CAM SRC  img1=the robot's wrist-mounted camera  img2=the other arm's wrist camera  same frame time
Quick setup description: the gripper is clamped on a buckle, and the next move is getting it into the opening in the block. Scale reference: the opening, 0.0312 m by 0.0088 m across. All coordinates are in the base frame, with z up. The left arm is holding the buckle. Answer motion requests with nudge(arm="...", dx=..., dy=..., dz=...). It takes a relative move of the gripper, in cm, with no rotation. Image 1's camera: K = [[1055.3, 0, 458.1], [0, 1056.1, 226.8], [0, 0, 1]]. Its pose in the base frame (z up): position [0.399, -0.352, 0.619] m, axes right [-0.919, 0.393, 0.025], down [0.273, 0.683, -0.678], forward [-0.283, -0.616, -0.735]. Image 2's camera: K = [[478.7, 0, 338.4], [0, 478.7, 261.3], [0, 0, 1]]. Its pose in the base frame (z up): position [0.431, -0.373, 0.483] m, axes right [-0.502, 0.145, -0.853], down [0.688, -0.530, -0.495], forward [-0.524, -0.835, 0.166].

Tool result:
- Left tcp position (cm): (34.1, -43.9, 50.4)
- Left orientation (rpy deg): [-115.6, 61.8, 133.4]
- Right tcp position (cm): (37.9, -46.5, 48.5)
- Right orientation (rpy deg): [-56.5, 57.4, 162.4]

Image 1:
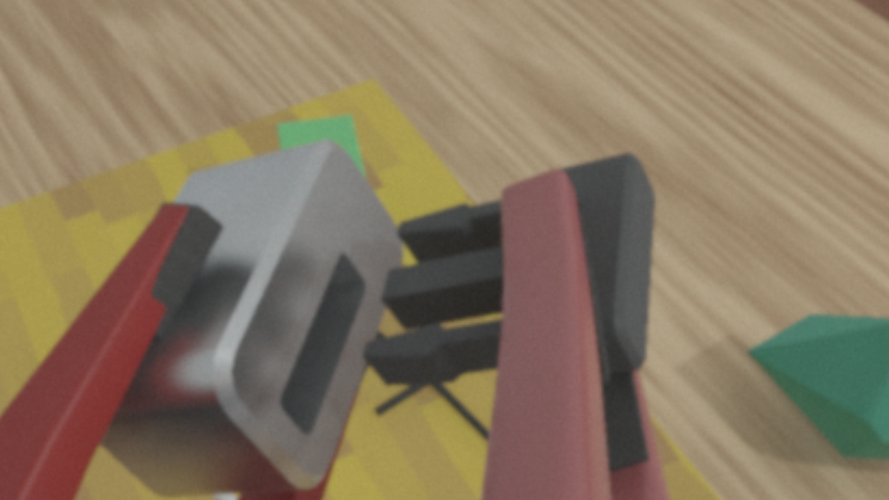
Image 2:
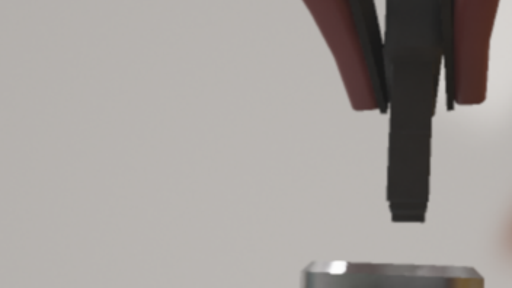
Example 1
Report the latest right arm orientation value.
[-56.5, 57.4, 162.4]
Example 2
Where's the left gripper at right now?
(34.1, -43.9, 50.4)
